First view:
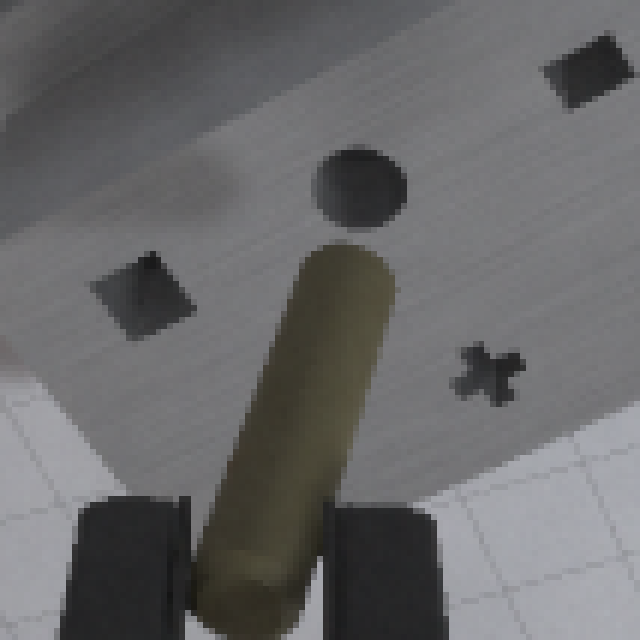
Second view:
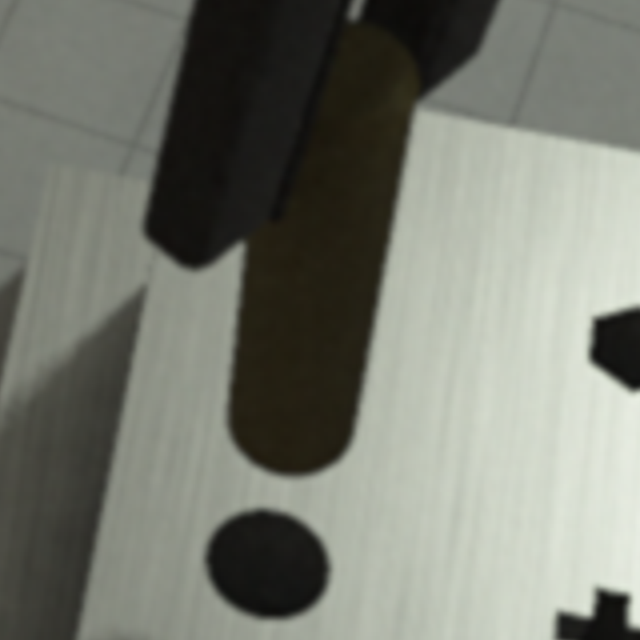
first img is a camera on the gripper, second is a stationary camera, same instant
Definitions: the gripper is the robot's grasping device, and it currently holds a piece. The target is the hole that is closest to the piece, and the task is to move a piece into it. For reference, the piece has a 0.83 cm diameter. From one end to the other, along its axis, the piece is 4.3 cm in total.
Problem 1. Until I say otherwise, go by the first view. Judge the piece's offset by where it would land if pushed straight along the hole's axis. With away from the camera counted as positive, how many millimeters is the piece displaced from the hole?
-1.2 mm
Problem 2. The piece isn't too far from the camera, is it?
No, it isn't.
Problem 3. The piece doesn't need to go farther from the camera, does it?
Yes, it does.
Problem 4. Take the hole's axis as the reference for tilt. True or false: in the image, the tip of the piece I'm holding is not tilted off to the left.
True
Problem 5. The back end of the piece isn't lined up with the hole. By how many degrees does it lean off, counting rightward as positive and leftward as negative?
-7°
